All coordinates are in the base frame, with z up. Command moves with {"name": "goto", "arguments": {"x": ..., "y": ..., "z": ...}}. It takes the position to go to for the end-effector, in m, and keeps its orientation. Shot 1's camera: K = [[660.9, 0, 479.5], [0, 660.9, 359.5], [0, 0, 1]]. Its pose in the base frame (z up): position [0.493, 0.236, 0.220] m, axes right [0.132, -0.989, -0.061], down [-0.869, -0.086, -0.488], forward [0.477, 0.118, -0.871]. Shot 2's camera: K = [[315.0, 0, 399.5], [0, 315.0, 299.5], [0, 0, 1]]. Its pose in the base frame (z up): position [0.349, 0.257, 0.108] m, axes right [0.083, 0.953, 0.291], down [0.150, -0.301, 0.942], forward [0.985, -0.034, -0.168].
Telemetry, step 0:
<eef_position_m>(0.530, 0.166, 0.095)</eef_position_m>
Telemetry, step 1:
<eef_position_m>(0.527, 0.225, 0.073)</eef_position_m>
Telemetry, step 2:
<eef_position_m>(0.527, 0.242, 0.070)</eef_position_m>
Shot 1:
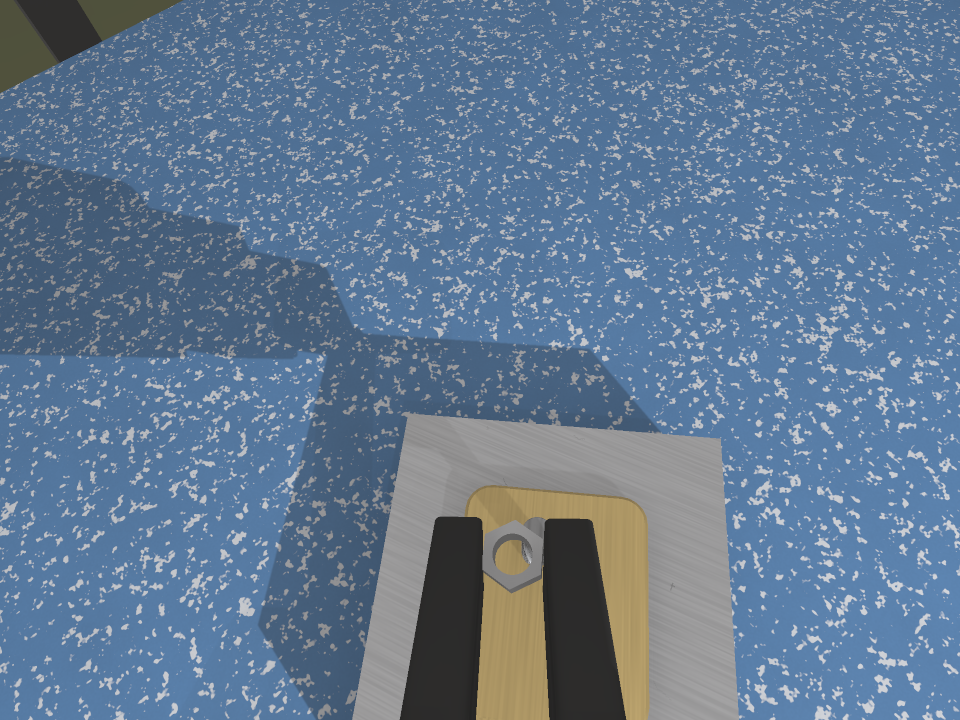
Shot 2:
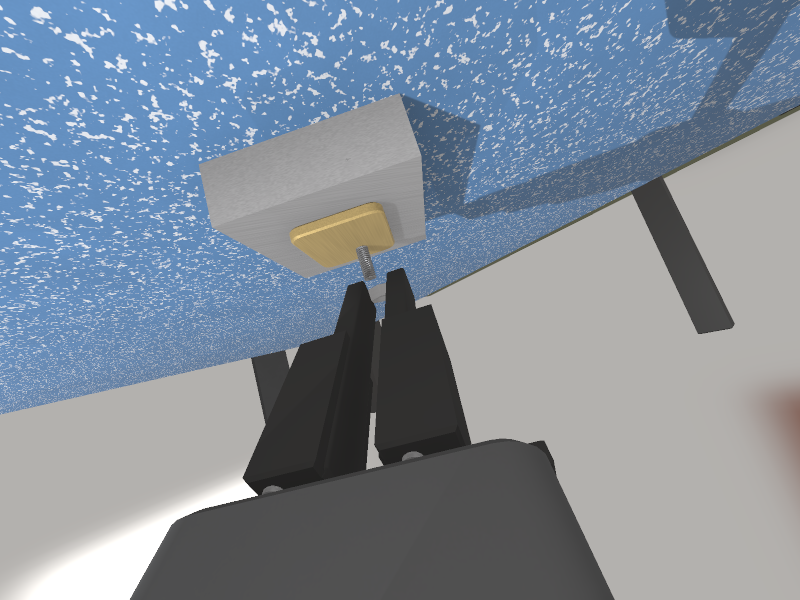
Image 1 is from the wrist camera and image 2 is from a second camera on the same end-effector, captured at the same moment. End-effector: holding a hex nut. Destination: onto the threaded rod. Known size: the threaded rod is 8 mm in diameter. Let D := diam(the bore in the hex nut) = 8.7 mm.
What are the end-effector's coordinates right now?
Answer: (0.527, 0.242, 0.070)
